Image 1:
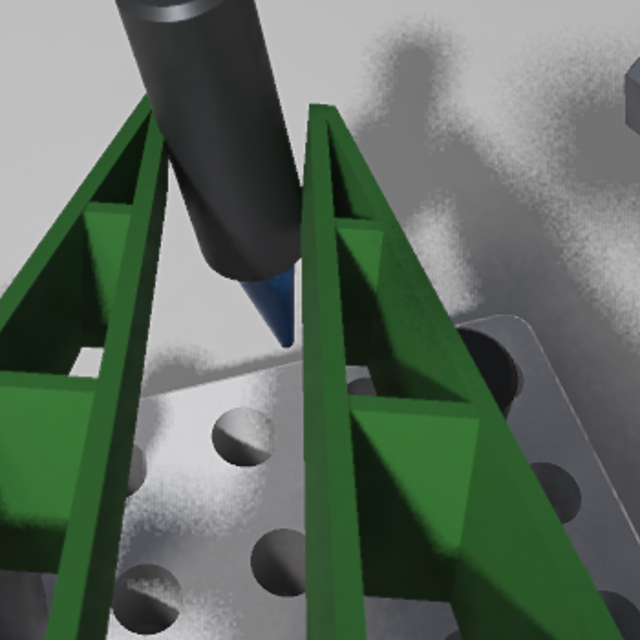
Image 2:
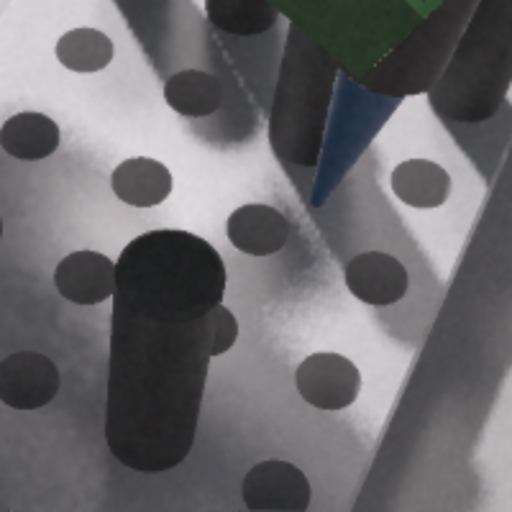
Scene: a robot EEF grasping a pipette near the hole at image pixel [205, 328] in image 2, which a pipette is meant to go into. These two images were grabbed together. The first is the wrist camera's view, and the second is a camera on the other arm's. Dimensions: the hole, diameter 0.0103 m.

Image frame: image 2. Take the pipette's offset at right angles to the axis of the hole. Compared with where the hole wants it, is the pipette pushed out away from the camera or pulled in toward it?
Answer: Pulled in
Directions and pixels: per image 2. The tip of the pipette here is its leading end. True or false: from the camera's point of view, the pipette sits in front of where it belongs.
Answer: True
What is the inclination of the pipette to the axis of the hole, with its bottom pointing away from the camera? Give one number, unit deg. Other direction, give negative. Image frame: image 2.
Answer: -11
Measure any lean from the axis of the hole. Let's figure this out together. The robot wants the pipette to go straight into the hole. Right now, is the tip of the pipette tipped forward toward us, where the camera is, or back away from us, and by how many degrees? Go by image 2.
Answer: Forward toward us, 11 degrees.
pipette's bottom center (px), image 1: (286, 342)
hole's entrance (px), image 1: (285, 562)
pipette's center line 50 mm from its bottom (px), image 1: (209, 82)
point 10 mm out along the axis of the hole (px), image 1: (290, 531)
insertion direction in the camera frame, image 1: [-0.02, 0.69, 0.72]
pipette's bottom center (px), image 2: (316, 202)
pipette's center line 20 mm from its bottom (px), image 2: (374, 76)
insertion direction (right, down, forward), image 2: [-0.02, 0.40, 0.92]
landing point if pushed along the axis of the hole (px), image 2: (269, 362)
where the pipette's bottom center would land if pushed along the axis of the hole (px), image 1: (269, 489)
